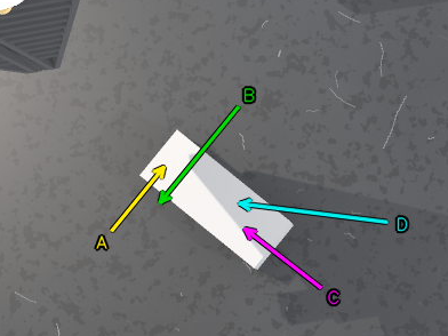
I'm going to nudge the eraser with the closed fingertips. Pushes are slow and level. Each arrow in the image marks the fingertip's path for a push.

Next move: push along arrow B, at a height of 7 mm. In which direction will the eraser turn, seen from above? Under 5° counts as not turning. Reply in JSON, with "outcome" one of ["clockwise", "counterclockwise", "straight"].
{"outcome": "counterclockwise"}
